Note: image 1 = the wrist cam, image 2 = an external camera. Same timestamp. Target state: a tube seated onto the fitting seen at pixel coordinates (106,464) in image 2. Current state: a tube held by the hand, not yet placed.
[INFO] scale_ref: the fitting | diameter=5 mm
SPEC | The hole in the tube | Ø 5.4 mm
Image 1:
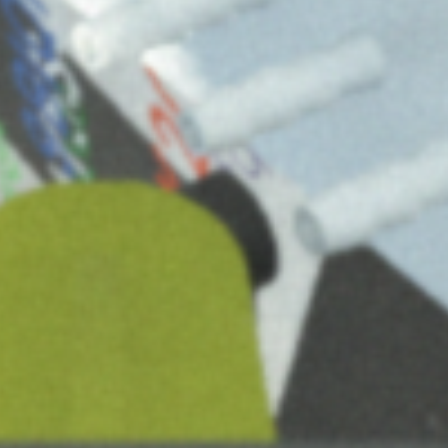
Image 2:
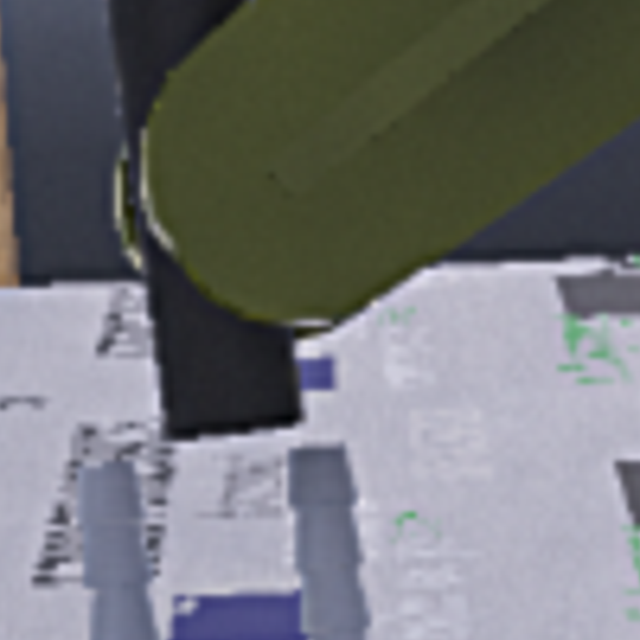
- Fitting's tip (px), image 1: (191, 134)
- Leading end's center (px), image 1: (246, 224)
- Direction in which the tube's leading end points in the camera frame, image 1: [0.86, -0.43, 0.27]
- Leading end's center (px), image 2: (236, 433)
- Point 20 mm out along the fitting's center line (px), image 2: (74, 168)
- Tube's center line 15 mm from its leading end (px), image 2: (205, 211)
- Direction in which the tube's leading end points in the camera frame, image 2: [0.12, 0.98, 0.15]
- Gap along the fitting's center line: 1.1 mm
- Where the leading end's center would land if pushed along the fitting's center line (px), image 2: (238, 450)
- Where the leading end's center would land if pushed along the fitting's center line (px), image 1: (258, 219)

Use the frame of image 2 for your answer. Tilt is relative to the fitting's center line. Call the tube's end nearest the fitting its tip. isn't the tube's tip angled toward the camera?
no

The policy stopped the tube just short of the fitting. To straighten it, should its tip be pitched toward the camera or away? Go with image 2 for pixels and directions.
Its tip should be pitched toward the camera.

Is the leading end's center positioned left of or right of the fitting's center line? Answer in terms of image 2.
Right

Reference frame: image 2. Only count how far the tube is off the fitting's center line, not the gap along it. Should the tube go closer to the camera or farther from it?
Farther

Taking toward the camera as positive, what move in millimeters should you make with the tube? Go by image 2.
-1.1 mm

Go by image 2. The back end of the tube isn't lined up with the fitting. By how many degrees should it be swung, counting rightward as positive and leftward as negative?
+2°

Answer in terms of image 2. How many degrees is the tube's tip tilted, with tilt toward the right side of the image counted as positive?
2°

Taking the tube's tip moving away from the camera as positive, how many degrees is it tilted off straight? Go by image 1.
-6°

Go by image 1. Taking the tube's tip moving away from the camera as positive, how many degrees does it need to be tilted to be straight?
6°

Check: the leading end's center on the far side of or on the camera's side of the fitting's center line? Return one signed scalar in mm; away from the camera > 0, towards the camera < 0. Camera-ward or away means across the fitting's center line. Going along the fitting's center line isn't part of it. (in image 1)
-4.2
